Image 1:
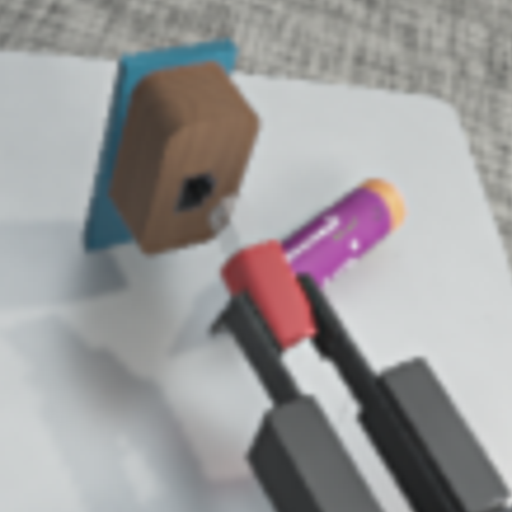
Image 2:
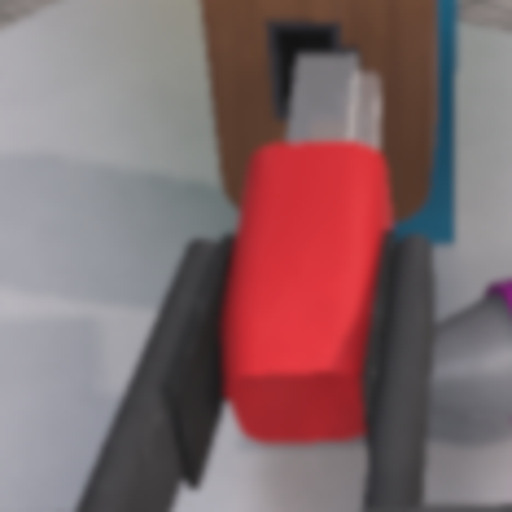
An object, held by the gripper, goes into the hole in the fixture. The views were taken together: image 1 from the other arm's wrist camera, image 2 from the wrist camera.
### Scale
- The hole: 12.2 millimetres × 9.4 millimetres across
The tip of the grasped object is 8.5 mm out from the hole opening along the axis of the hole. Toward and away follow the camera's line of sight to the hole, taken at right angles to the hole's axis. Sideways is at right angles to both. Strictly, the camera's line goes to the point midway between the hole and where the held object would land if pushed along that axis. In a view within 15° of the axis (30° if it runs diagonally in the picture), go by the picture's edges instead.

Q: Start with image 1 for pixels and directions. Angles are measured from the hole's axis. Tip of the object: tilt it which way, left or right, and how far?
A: 8° to the left
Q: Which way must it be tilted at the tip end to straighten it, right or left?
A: left
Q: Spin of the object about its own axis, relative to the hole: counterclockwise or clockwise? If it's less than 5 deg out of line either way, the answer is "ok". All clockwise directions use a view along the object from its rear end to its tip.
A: ok
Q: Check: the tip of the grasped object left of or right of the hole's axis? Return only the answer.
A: Right
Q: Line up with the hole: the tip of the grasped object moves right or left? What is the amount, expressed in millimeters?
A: 5.2 mm left
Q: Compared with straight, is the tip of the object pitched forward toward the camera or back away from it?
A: The tip is pitched forward toward the camera.
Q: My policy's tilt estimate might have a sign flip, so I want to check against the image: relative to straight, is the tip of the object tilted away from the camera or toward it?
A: The tip is tilted toward the camera.
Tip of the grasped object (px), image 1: (224, 205)
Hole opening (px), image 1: (193, 192)
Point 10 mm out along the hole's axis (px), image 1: (210, 219)
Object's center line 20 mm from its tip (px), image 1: (255, 272)
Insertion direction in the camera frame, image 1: [-0.36, -0.74, 0.57]
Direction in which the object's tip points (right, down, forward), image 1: [-0.35, -0.89, 0.30]
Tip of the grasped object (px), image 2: (332, 87)
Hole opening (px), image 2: (306, 71)
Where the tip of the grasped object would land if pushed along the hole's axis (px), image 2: (341, 55)
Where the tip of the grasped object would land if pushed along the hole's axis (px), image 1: (209, 183)
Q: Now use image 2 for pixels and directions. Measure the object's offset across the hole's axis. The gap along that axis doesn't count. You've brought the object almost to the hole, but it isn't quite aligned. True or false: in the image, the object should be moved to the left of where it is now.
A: True
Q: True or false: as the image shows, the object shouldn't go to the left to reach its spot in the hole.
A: False
